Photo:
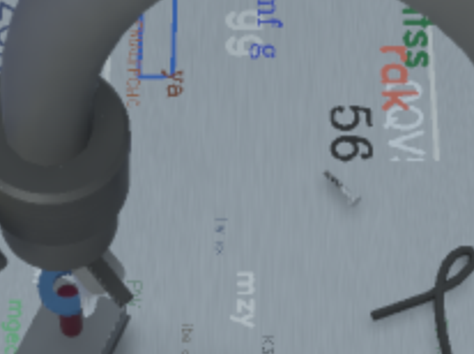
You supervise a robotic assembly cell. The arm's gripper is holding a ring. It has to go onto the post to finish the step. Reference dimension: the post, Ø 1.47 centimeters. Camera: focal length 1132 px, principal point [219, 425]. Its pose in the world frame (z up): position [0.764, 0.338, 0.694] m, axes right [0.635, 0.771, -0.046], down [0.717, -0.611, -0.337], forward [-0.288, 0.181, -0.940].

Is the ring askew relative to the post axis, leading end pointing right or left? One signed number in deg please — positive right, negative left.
0
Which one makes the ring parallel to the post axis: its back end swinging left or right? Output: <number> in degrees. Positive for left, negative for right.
0
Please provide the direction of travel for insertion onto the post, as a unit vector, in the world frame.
[-0.12, -0.06, -0.99]
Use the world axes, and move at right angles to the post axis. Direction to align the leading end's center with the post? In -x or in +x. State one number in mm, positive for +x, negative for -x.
-0.1
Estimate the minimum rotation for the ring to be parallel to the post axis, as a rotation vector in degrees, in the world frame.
[0, 0, 0]
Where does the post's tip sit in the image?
[67, 295]
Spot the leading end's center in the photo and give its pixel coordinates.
[67, 288]
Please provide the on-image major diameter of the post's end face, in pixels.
24 px
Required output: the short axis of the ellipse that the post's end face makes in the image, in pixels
22 px
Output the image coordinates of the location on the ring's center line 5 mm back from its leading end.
[67, 285]
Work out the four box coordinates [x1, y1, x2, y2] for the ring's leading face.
[38, 261, 97, 315]
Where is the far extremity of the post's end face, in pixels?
[66, 284]
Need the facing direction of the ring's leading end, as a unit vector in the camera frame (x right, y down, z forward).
[-0.07, 0.28, 0.96]
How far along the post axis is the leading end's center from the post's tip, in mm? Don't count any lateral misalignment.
Can't tell exactly at this size: probably 0 to 58 mm. A closer look would help.
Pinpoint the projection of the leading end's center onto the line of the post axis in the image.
[67, 288]
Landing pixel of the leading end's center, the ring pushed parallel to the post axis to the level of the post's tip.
[68, 294]
